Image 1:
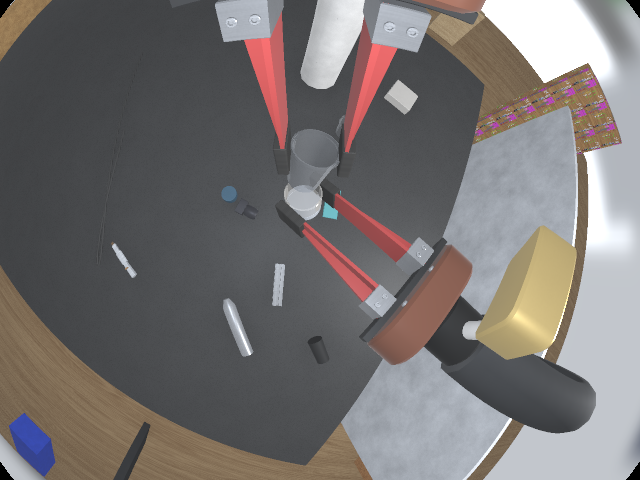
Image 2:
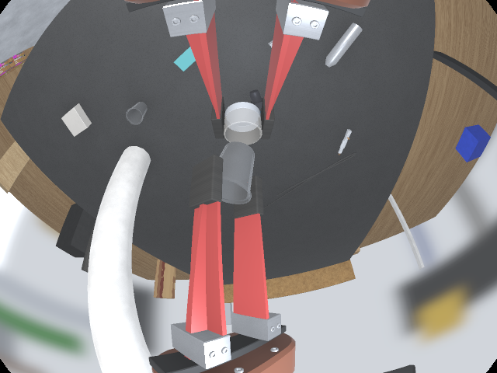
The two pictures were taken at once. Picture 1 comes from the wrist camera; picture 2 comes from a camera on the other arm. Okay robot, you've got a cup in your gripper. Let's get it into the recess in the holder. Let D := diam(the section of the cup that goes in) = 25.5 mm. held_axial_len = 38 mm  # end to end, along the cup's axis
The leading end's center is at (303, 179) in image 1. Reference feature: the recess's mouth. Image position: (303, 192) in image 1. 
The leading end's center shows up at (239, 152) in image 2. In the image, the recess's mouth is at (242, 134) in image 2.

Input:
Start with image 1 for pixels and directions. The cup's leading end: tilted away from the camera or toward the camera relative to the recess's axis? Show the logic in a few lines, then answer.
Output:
Leading end at (303, 179)
30 mm back along its center line: (314, 154)
If it were straight, that would be at (302, 157)
The difference has a component of 3.3 px away from the camera
At about 1.18 px/mm, that's 3.3 / 1.18 = 2.8 mm
Its back end leans asin(2.8 / 30) = 5° that way, so its leading end points toward the camera
=> toward
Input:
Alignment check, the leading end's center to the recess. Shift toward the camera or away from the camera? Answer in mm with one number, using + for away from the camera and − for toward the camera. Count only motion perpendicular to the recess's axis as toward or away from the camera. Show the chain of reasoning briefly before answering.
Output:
Image 1: leading end at (303, 179), recess at (303, 192)
Image 2: leading end at (239, 152), recess at (242, 134)
Let g be the gap along the axis, d the offset away from image 1's camera, and s the offset to the right in image 1
s ≈ 0.4 mm
In image 1 it looks 11.0 mm out along the axis: 0.44 g + 0.9 d = 11.0
In image 2 it looks 14.6 mm out along the axis: 0.78 g + 0.45 d - 0.44 s = 14.6
Solving: g = 16.6 mm, d = 4.1 mm
=> -4.1
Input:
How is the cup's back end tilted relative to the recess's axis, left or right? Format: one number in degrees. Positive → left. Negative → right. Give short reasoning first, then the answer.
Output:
Leading end at (303, 179)
30 mm back along its center line: (314, 154)
If it were straight, that would be at (302, 157)
The difference has a component of 11.5 px right
At about 1.47 px/mm, that's 11.5 / 1.47 = 7.8 mm
Its back end leans asin(7.8 / 30) = 15° that way, so its leading end points left
=> -15
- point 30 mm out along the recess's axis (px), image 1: (302, 174)
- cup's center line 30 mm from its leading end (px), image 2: (229, 183)
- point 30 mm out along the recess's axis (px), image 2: (243, 165)
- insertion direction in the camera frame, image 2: [-0.03, -0.92, 0.39]
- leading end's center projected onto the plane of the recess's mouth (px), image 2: (239, 136)
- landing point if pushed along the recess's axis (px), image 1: (303, 188)
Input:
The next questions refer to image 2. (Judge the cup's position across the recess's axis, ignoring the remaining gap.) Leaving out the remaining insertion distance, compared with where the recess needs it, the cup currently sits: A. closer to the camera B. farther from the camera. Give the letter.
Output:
B
